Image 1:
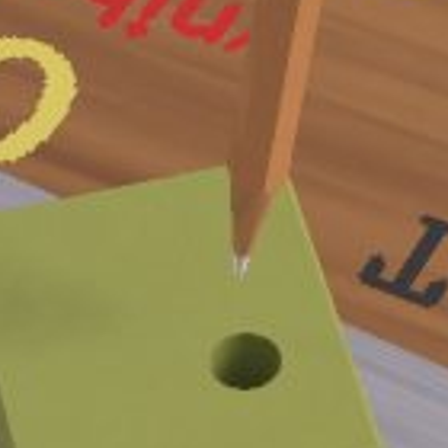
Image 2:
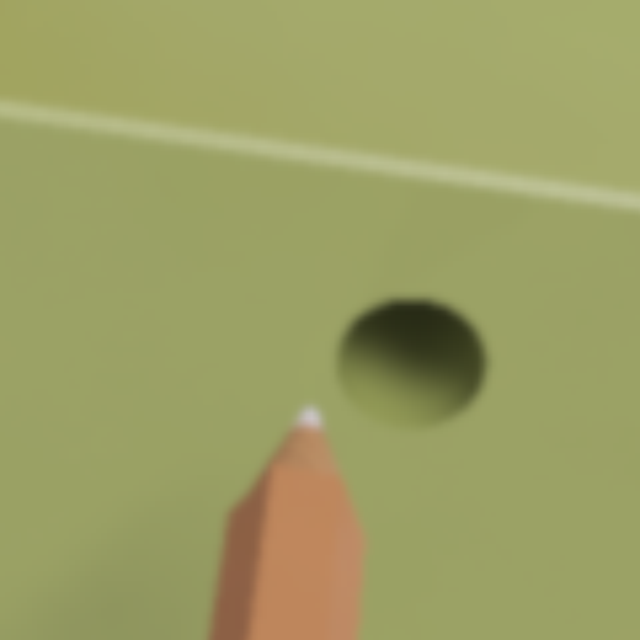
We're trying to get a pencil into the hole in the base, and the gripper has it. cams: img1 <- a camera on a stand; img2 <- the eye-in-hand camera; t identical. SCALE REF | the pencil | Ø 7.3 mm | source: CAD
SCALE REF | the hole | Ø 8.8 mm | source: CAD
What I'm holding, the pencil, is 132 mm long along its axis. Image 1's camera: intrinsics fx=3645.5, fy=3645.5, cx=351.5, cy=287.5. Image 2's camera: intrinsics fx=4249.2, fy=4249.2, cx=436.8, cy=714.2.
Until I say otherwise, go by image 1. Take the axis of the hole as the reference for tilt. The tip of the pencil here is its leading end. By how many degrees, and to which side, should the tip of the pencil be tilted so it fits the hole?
10° to the right
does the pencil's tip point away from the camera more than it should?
no
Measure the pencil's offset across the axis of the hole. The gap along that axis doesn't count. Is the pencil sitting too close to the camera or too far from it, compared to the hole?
Too far
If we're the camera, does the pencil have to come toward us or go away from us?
toward us
